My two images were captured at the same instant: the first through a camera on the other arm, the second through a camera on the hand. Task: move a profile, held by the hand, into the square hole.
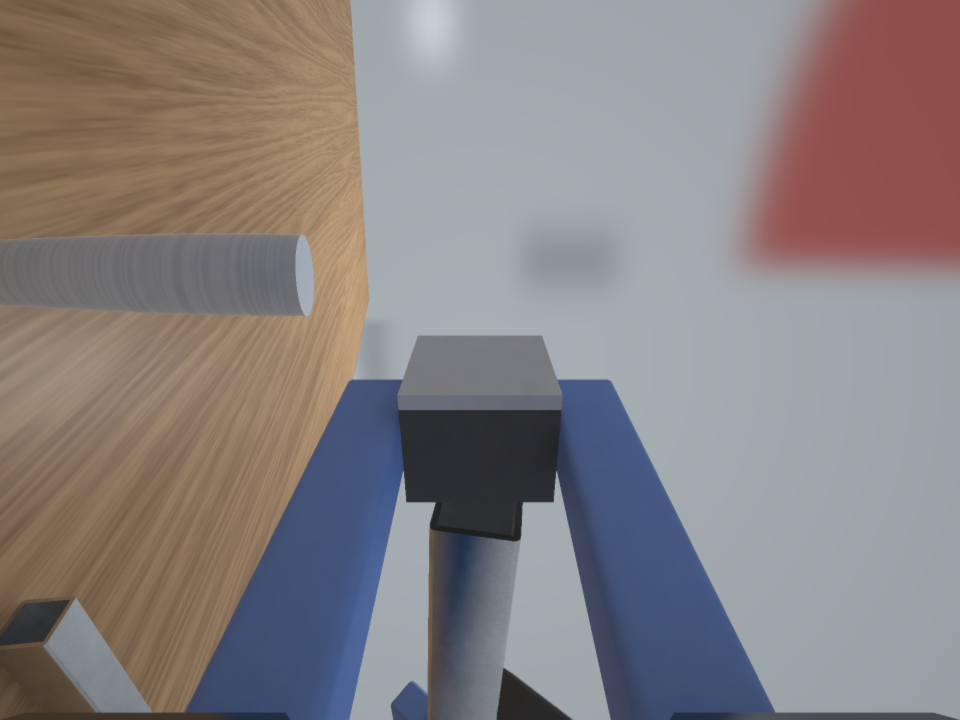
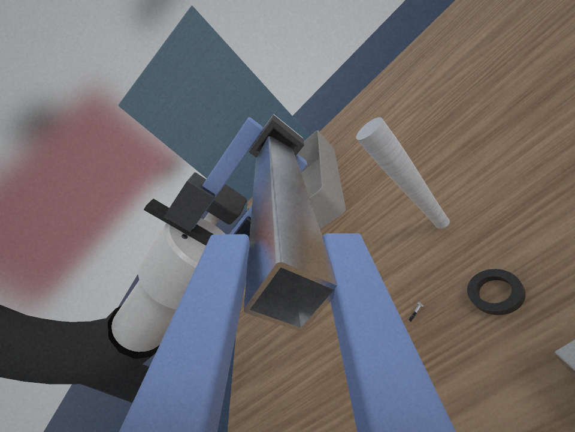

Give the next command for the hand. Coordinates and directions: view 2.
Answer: Swing the profile's tail end 4.0° to the left, pivoting on its tip. Roll it 6.8° clockwise, as seen from its tail end. Move the profile 0.9 mm to the right and 1.6 mm toward the viewer. Then push it straight in.

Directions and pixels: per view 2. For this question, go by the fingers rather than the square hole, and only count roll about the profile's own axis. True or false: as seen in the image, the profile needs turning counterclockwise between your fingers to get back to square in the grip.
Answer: True

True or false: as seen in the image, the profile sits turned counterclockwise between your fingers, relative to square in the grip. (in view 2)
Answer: False
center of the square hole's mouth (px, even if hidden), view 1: (479, 457)
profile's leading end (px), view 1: (479, 502)
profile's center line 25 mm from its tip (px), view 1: (474, 575)
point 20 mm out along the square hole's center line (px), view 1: (479, 525)
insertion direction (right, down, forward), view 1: [0.00, -0.91, -0.41]
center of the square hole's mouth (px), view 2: (276, 148)
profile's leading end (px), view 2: (274, 155)
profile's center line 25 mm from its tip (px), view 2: (275, 167)
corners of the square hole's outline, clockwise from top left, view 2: (273, 128), (296, 146), (279, 167), (256, 151)
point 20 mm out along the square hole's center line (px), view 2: (275, 156)
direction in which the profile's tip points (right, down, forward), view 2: [-0.08, -0.49, 0.87]
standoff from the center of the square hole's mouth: 11.2 mm
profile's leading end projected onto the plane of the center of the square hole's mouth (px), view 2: (275, 150)
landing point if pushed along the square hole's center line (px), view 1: (479, 462)
